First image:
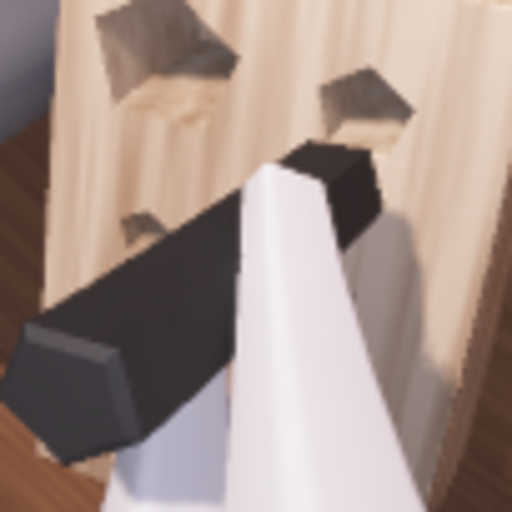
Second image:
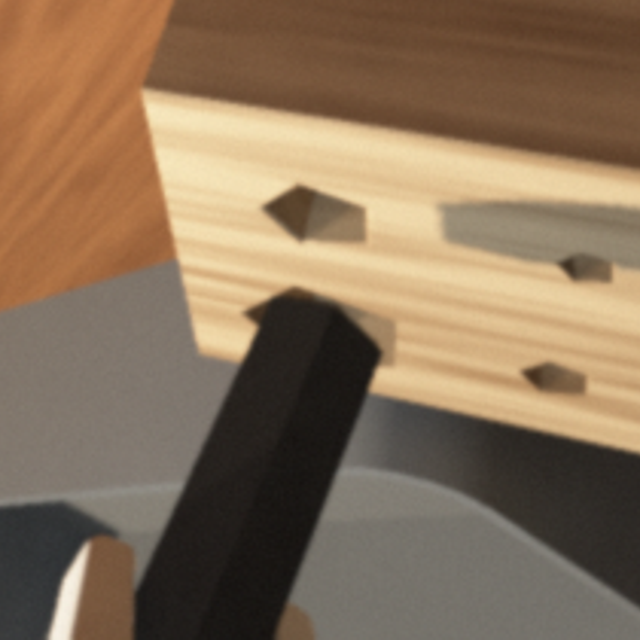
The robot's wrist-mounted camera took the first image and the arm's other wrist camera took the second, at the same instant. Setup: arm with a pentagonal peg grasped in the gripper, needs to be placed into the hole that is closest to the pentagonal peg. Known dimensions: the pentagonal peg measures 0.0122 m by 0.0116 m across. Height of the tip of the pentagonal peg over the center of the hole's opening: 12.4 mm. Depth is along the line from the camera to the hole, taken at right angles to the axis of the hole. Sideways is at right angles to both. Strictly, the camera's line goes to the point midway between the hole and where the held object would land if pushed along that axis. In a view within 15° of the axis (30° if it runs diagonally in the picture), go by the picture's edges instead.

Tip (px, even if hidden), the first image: [337, 183]
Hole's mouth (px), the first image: [362, 115]
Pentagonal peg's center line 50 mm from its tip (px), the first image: [139, 343]
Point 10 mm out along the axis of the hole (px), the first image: [335, 148]
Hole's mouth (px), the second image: [319, 219]
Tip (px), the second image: [327, 323]
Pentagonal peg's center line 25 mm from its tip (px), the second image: [223, 569]
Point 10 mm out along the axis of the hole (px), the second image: [301, 302]
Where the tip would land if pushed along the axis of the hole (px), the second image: [347, 217]
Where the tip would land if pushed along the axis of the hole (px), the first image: [371, 139]
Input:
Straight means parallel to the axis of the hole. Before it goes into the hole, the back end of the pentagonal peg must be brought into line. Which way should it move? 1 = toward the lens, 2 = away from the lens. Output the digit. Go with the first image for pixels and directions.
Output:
2
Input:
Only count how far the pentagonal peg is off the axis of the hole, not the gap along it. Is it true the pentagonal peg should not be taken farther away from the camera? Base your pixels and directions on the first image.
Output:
Yes
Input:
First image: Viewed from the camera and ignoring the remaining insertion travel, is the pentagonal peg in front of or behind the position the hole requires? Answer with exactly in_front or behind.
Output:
behind
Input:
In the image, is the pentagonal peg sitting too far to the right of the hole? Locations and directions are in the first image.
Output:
Yes
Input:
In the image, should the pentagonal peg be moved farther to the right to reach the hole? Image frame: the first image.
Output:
No
